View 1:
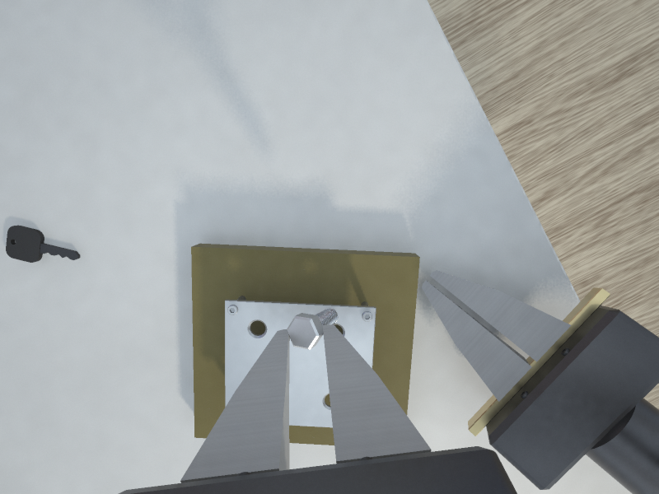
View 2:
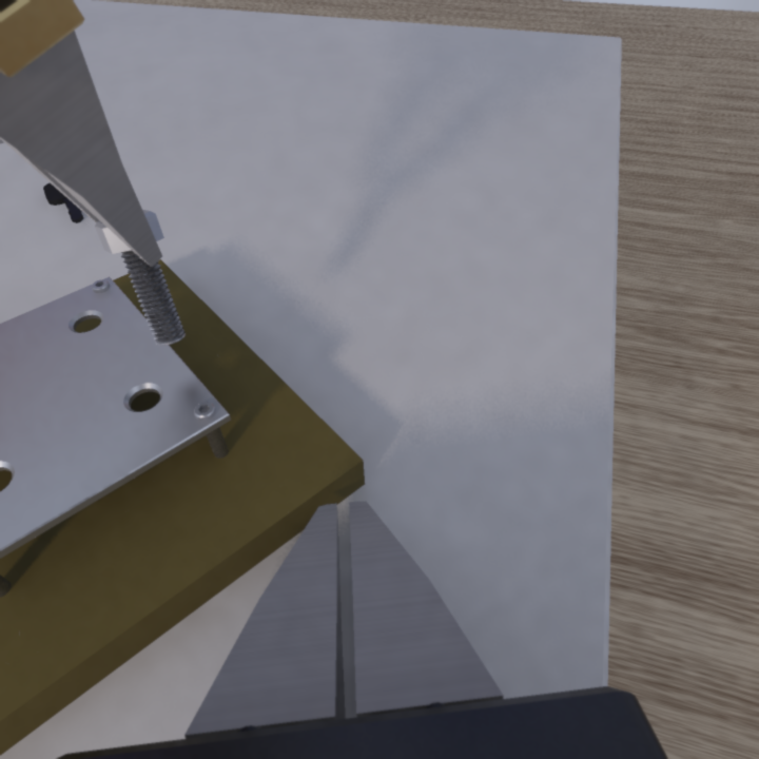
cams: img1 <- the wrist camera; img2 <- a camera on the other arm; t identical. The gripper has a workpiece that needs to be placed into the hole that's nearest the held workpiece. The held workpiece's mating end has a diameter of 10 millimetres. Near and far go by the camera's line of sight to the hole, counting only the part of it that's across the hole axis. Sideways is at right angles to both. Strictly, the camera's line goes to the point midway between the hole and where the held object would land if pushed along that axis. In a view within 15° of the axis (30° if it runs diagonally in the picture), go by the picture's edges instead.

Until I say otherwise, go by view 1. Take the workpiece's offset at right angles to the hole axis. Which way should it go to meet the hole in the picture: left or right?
Right

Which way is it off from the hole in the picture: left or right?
Left

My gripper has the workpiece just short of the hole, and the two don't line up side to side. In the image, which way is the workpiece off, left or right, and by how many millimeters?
Left, 3 mm

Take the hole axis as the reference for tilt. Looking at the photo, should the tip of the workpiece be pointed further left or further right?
It should be pointed further left.

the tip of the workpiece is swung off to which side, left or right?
right

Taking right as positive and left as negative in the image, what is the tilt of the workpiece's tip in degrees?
20°

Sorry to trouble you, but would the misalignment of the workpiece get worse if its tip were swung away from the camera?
Yes

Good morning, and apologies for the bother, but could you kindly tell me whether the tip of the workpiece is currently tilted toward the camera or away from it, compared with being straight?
Away

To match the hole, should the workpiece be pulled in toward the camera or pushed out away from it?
Pushed out
